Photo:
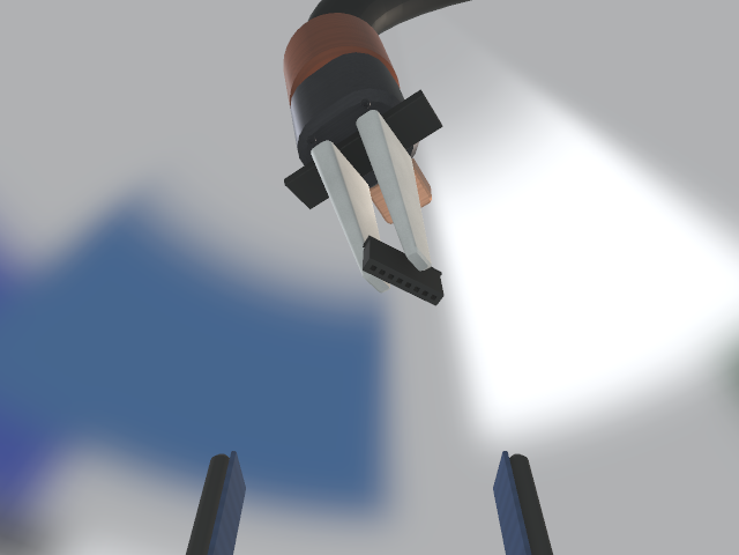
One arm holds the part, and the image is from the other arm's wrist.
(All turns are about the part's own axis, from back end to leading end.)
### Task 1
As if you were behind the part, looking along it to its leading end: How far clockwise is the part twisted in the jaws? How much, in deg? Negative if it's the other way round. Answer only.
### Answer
28
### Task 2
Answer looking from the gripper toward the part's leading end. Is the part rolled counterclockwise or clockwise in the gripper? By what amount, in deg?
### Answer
clockwise, 28°
